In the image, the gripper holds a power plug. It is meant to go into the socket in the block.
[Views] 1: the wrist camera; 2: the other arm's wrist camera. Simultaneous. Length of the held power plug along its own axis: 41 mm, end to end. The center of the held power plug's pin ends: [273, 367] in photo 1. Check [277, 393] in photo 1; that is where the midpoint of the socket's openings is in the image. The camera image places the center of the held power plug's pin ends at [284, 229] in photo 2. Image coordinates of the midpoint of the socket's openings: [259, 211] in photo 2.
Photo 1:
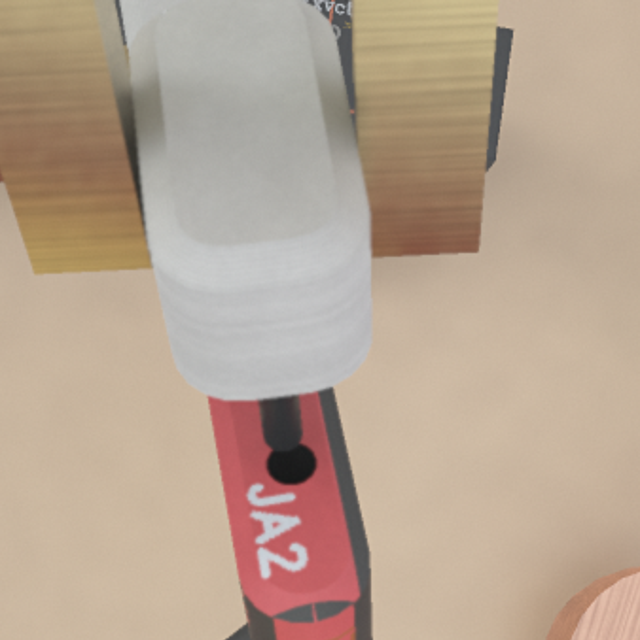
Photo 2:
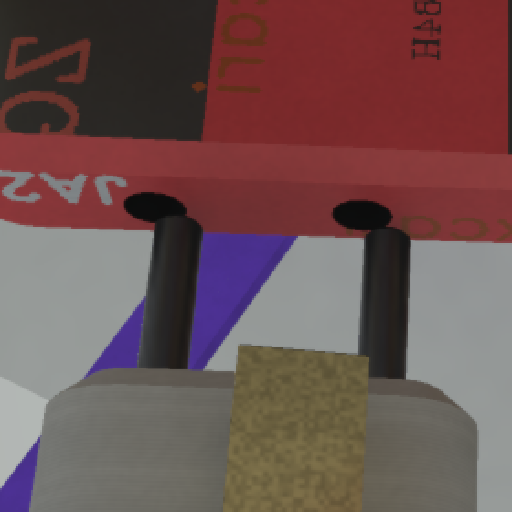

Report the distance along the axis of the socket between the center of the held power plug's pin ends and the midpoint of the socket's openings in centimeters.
0.18 cm

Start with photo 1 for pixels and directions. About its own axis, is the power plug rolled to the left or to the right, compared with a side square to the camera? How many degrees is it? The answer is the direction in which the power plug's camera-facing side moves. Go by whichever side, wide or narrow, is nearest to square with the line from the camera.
1.2° right

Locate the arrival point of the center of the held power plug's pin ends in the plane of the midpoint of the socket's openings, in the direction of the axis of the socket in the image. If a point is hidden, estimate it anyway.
[274, 376]

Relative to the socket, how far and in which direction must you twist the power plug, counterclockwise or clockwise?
Twist it 2.5° counterclockwise.

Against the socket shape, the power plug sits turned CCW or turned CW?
CW

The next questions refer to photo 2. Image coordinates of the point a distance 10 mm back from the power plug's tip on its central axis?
[277, 325]

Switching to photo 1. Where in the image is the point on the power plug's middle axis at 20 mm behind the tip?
[259, 256]

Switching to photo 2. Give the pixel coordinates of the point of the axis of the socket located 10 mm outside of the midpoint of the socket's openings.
[250, 306]

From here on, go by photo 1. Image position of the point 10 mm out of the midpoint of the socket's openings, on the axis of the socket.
[271, 342]

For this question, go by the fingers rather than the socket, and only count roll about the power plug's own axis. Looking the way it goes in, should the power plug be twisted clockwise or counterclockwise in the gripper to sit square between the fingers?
It should be twisted clockwise in the gripper.

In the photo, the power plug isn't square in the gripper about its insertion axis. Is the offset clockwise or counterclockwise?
Counterclockwise

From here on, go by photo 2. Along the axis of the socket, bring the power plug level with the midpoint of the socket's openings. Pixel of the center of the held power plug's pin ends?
[286, 212]

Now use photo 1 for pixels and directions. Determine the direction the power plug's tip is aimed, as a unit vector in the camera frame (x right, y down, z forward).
[0.03, 0.49, 0.87]

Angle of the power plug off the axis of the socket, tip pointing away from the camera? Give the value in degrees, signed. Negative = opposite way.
0.0

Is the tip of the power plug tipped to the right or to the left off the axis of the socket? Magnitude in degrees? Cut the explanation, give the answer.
0.0°

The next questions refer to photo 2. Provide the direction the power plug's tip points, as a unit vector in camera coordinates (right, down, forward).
[-0.03, -0.89, 0.45]

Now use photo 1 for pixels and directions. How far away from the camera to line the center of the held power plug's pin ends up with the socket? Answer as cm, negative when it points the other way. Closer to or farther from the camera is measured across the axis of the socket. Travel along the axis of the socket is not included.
-0.24

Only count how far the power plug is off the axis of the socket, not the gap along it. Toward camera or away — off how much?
2.4 mm away from the camera.
